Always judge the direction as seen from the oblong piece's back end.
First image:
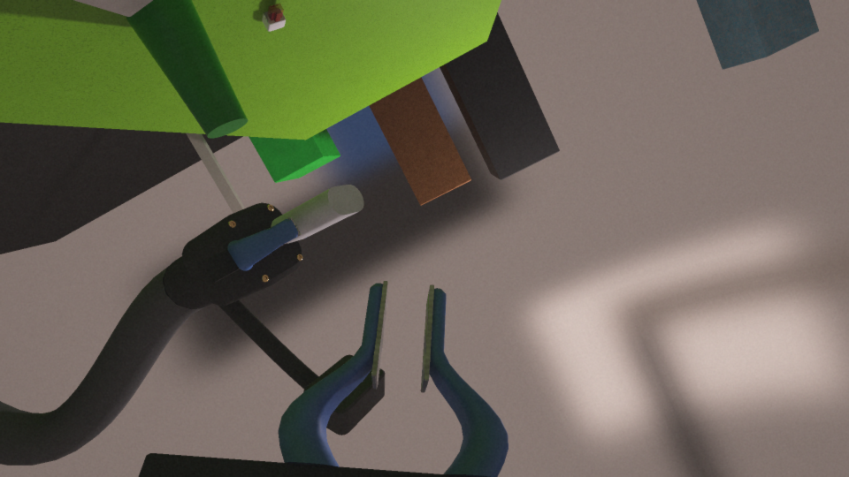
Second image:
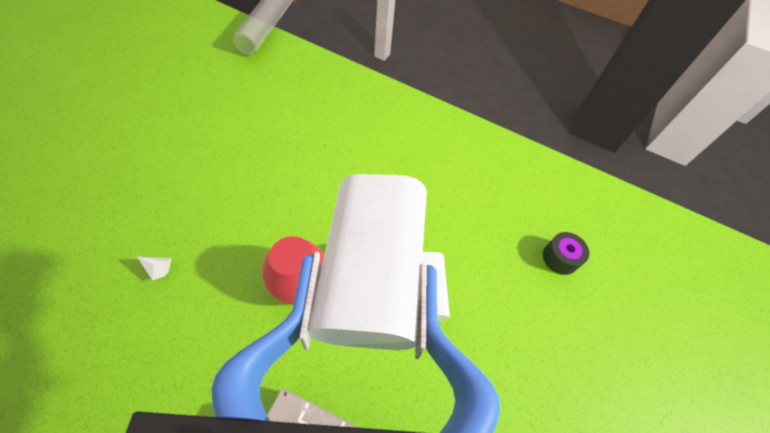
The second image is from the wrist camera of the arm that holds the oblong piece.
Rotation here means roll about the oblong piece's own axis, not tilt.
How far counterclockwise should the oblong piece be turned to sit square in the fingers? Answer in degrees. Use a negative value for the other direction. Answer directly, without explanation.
-10
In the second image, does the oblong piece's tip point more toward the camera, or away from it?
away
